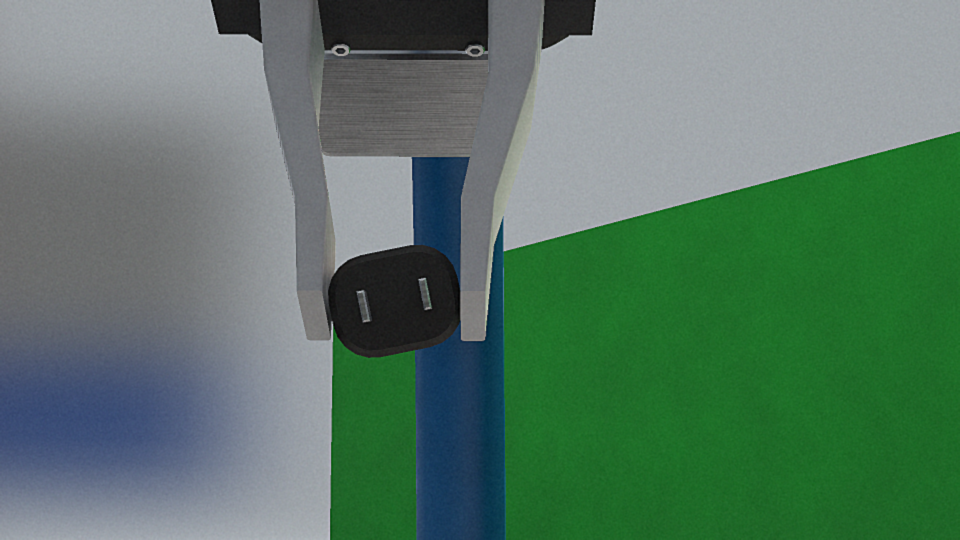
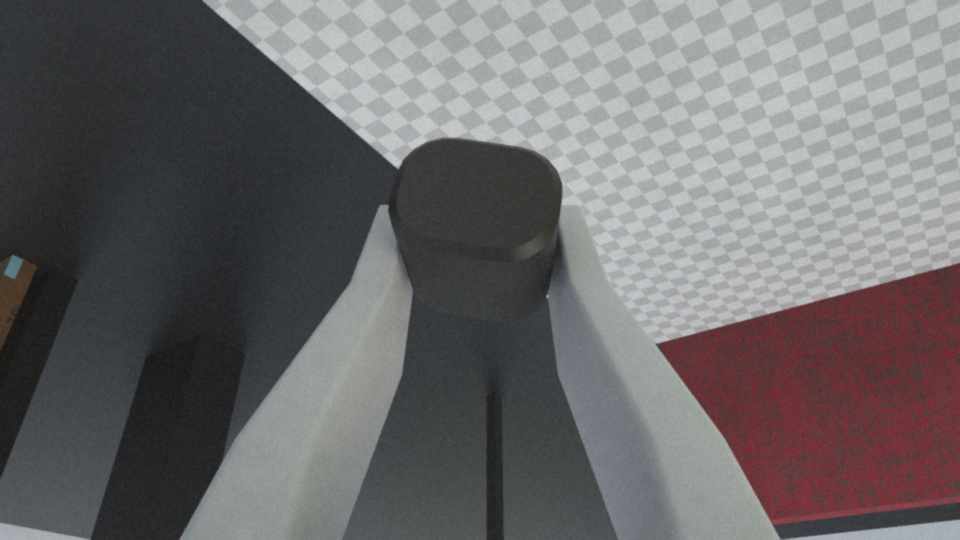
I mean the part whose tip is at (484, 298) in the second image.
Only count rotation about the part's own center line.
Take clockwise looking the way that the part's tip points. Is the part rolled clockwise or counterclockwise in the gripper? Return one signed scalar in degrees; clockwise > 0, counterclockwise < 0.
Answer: 12
